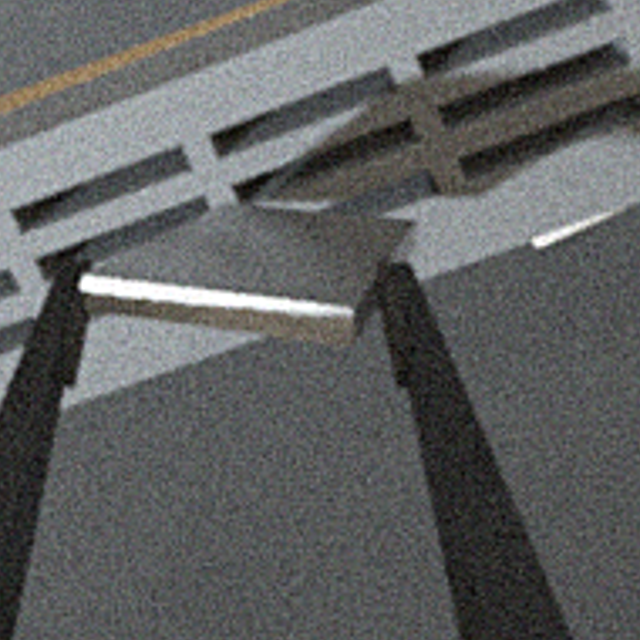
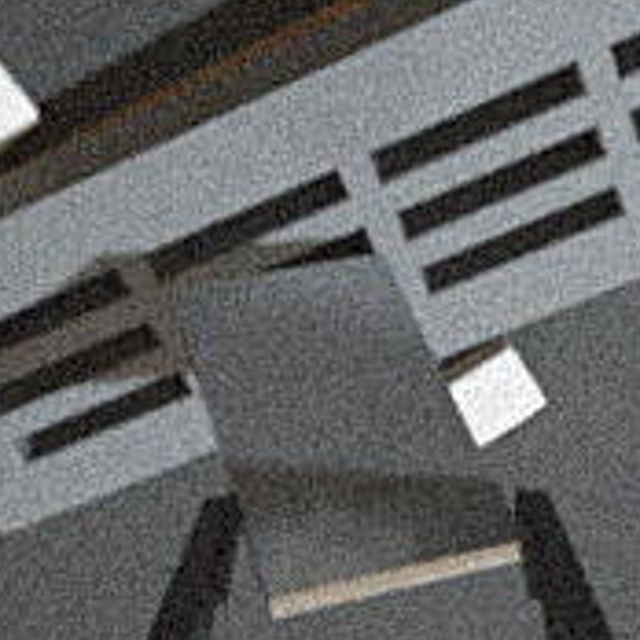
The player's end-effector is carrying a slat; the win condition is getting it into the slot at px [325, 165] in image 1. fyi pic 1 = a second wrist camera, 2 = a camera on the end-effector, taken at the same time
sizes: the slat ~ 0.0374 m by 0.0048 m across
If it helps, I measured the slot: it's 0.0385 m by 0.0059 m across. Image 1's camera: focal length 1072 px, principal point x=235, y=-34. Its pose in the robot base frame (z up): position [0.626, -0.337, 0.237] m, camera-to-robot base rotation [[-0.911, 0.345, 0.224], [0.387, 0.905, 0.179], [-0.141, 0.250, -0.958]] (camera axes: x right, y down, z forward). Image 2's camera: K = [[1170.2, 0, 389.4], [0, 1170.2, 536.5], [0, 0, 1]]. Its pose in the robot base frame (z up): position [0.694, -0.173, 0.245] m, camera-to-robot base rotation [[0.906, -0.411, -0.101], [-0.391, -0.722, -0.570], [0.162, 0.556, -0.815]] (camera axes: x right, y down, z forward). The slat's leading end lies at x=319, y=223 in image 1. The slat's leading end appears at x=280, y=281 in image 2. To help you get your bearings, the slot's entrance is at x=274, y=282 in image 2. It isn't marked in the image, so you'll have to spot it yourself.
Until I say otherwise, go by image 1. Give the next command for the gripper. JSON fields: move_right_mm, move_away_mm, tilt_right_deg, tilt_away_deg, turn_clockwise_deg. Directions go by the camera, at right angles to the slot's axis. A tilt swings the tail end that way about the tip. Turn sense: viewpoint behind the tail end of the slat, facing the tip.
{"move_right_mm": 2.3, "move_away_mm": -6.1, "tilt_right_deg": 13, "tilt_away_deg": 17, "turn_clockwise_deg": -23}
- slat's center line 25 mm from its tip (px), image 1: x=287, y=249
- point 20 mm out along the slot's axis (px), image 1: x=329, y=207
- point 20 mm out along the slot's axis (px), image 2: x=272, y=331
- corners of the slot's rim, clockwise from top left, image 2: x=175, y=309, x=363, y=227, x=376, y=255, x=190, y=334
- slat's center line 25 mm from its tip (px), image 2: x=319, y=379
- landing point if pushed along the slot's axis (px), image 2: x=281, y=250
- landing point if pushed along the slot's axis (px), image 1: x=316, y=194
